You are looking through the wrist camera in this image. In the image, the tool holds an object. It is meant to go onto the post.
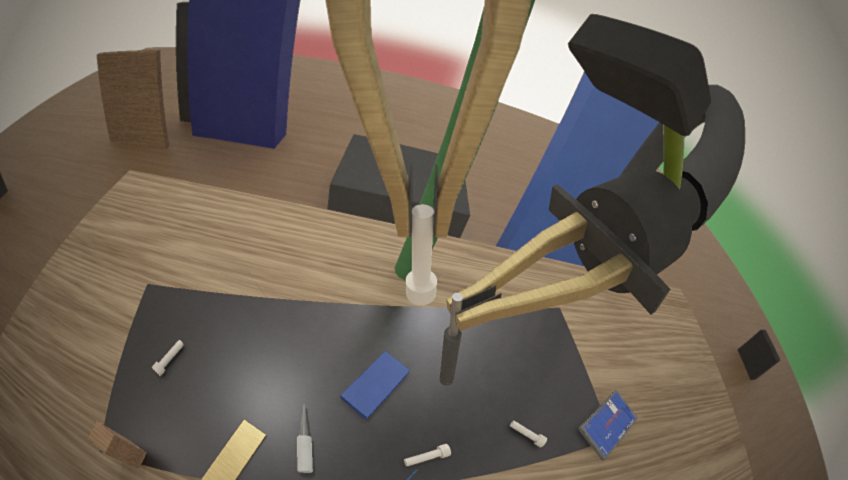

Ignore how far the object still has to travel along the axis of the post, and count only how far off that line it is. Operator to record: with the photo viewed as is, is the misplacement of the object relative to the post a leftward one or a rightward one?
Leftward
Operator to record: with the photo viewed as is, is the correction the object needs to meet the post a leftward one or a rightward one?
Rightward
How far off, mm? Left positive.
17.8 mm
